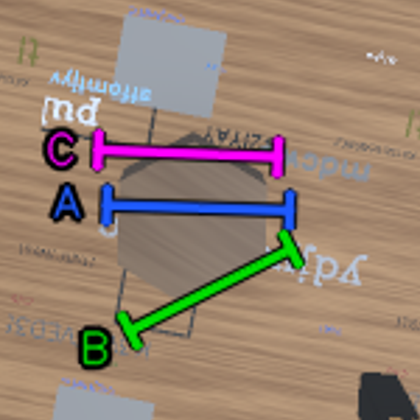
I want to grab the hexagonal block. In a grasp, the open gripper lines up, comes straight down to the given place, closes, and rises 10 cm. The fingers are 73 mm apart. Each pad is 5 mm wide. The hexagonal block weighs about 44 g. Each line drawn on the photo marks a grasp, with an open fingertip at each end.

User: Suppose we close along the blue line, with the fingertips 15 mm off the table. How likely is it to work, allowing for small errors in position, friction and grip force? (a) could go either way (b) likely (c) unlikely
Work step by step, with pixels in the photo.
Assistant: Open fingertips: (106, 205) and (289, 210)
Way in: clear.
The fingers overlap it by 11 mm from their tips.
Width at the pads: 57 mm
Once gripped, the pads press on it head-on.
Weight: about 44 g
Center of mass: (191, 217), 5 mm horizontally from the middle of where it's gripped
The pads can hold that.
Answer: b
